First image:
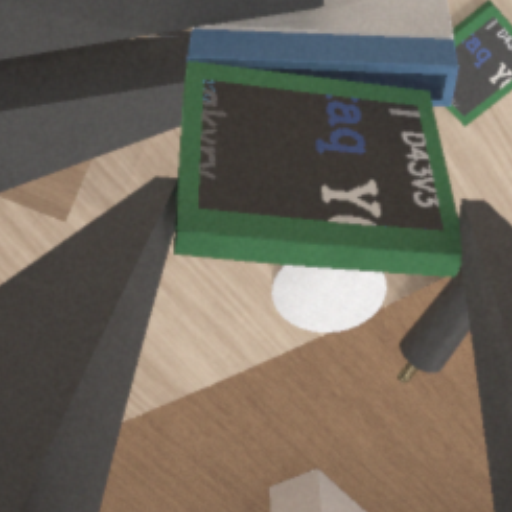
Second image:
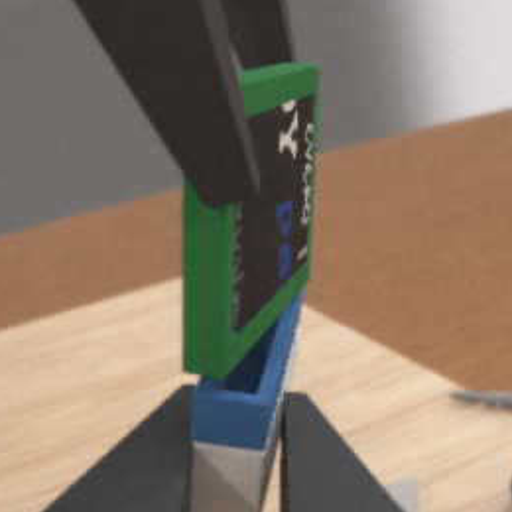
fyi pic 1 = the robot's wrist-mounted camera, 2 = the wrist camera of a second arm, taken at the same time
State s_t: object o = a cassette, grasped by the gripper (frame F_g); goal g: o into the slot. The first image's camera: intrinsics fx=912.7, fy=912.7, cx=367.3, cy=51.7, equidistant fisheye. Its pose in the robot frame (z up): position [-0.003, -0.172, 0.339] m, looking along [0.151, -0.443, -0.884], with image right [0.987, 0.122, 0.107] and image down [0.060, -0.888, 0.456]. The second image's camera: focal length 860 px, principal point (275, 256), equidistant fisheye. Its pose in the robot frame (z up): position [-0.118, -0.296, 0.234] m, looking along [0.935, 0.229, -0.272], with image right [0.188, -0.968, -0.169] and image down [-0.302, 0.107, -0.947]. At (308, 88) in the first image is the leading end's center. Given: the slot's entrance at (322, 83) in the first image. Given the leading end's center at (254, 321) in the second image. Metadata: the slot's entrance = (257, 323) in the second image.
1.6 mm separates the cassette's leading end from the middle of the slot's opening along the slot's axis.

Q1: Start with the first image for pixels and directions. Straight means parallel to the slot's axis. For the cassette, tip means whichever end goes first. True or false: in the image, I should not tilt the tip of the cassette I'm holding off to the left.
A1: True
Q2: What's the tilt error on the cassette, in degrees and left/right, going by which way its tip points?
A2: 3.8° left
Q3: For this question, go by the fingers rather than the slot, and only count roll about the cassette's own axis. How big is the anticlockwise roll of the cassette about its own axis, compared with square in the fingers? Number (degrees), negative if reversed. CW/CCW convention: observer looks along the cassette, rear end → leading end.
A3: -9.4
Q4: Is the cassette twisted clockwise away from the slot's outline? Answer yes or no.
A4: Yes
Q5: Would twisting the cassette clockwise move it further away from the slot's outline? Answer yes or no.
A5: Yes
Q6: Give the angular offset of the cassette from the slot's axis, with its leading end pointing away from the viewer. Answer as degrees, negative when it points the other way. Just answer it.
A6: 2.7
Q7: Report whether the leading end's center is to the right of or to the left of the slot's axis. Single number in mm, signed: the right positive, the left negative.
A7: -3
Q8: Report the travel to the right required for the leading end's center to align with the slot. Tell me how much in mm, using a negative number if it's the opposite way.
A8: 3
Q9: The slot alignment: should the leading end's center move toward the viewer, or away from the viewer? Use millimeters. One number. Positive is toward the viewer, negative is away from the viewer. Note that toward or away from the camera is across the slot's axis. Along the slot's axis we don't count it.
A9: 0
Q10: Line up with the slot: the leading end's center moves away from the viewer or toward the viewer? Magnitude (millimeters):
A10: 0 mm
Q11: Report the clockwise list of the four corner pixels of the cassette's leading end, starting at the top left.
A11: (187, 59), (429, 90), (420, 113), (183, 85)
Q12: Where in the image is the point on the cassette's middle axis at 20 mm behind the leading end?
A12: (314, 162)
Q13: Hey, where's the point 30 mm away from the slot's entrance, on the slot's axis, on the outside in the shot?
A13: (322, 203)
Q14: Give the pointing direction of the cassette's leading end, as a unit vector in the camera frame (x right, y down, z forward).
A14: [-0.10, -0.63, 0.77]
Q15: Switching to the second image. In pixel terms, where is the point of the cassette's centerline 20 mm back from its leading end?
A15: (258, 205)
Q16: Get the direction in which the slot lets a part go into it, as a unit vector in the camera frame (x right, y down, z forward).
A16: [-0.08, 0.93, 0.36]
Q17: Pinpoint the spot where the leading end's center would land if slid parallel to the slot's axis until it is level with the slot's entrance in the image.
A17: (254, 329)
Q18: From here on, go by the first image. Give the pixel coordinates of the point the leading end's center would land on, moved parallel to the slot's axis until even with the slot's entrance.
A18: (308, 82)
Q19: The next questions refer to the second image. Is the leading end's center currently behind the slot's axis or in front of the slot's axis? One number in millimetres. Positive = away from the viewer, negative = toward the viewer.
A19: -3
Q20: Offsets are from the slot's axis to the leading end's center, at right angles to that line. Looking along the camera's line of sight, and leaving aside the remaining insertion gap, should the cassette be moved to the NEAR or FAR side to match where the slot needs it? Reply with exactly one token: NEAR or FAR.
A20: FAR
